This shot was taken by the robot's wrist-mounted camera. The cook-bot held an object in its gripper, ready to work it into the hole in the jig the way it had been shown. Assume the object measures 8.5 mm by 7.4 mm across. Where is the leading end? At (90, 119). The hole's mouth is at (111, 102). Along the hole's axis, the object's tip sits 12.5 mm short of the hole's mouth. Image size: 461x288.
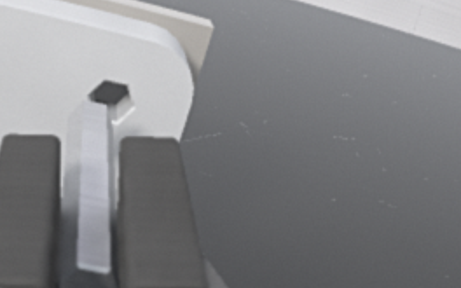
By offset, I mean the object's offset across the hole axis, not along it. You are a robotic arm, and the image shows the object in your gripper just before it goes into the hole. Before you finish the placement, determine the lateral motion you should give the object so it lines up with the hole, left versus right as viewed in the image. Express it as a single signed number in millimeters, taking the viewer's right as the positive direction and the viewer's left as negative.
+4 mm
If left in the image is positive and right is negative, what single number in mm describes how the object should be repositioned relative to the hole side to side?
-4 mm
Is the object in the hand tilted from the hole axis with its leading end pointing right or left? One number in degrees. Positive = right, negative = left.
0.0
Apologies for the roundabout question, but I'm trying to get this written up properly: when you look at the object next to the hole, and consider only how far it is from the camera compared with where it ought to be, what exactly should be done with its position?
Move it farther from the camera
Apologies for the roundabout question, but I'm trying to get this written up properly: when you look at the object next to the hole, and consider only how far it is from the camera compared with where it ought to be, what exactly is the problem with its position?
It's too close to the camera
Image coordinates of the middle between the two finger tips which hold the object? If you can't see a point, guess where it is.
(88, 209)
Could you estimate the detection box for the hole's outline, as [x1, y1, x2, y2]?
[89, 82, 132, 121]
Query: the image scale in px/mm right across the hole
5.0
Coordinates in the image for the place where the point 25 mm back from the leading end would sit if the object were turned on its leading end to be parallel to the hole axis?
(89, 177)
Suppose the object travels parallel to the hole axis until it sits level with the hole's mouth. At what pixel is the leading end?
(91, 96)
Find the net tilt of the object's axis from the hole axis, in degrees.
0.0
